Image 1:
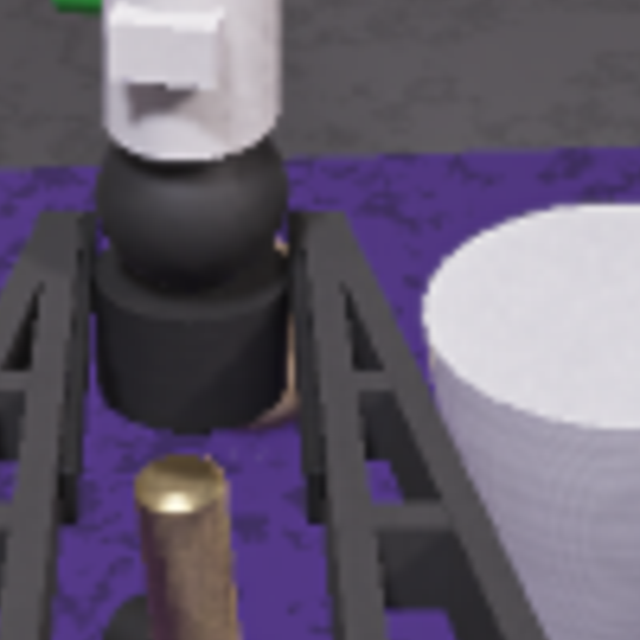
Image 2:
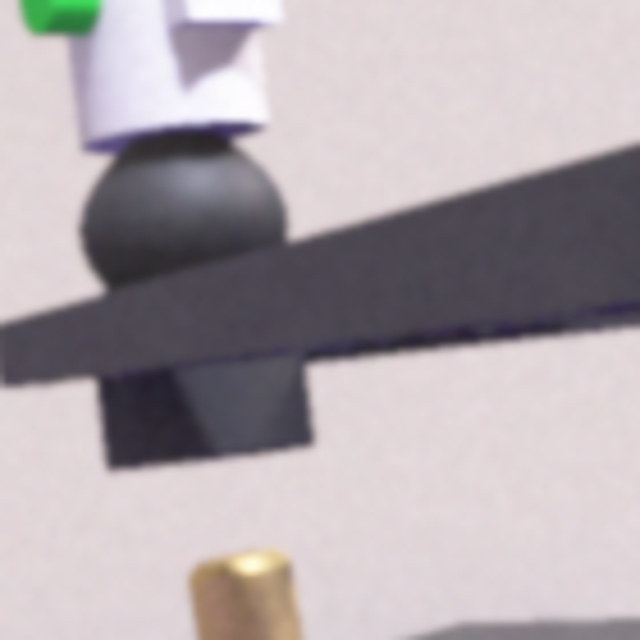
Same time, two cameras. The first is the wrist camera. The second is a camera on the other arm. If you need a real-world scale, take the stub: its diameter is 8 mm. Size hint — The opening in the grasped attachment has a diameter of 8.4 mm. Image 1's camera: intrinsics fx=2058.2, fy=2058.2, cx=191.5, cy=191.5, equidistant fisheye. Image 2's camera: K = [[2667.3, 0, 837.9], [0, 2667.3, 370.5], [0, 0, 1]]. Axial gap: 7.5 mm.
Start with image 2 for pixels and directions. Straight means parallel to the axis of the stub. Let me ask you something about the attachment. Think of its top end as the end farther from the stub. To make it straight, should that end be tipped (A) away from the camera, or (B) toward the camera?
B
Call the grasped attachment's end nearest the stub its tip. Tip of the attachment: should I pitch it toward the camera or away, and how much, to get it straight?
Away, 5°
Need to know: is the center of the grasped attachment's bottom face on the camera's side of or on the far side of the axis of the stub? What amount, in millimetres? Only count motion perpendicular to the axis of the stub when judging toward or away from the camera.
Far side, 3.4 mm
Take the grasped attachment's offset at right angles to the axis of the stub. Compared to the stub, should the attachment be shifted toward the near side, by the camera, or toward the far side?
Toward the near side, 3.4 mm.
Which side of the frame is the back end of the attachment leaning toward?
Right
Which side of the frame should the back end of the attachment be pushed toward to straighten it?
Left
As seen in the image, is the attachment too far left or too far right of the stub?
Too far left
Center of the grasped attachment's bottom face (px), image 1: [192, 382]
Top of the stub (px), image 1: [178, 475]
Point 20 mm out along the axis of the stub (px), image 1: [157, 278]
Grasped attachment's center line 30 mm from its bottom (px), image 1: [192, 59]
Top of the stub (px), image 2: [237, 557]
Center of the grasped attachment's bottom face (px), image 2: [212, 459]
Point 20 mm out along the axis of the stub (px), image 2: [197, 300]
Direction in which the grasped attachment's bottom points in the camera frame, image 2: [0.12, 0.99, -0.02]
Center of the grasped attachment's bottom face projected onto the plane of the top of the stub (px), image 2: [226, 554]
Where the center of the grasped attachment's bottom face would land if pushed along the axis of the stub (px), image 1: [199, 453]
